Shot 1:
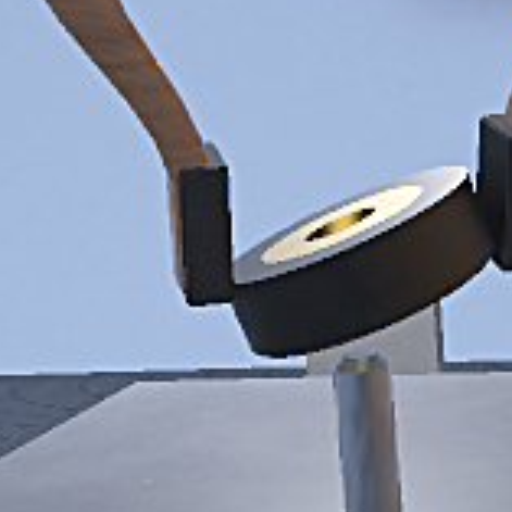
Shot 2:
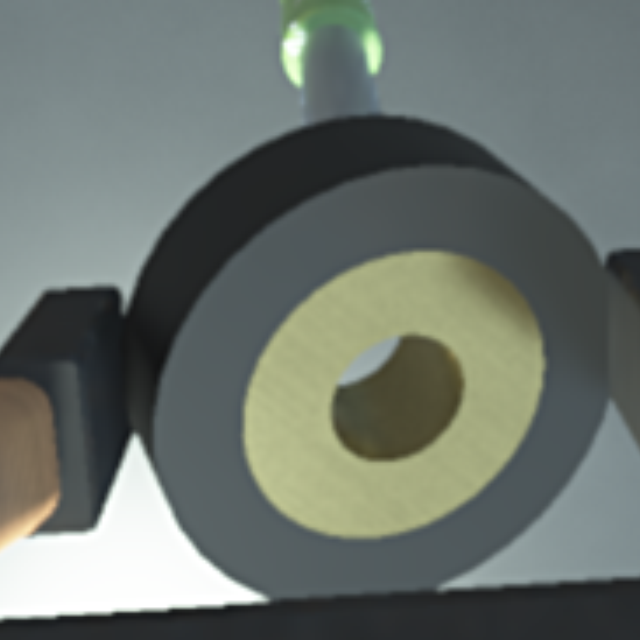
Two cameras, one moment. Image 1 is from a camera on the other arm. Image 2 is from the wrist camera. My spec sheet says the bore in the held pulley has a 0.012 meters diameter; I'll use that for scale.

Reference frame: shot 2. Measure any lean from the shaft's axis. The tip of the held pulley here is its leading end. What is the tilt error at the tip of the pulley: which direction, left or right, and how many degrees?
Left, 17°
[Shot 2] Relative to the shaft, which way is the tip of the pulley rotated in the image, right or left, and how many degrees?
Left, 17 degrees
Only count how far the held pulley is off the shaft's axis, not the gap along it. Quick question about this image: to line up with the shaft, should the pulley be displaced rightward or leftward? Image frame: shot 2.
It should be displaced rightward.
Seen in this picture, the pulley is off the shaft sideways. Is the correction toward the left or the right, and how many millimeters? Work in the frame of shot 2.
Toward the right, 2.7 mm
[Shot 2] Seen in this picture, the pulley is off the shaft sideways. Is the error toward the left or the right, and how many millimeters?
Toward the left, 2.7 mm
